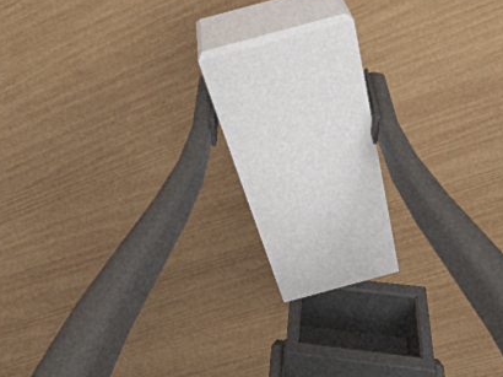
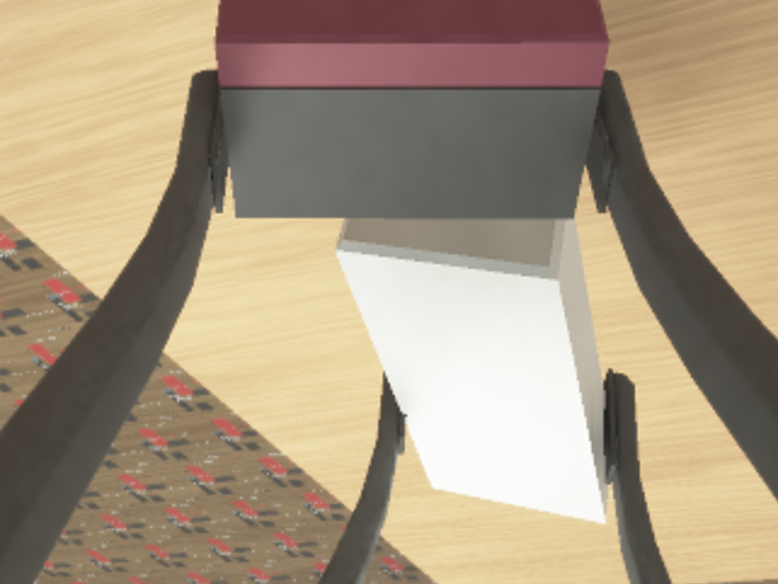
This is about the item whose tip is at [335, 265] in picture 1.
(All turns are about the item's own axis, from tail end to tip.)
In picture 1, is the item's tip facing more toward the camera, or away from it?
Away

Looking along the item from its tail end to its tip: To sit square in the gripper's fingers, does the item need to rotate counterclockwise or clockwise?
Clockwise
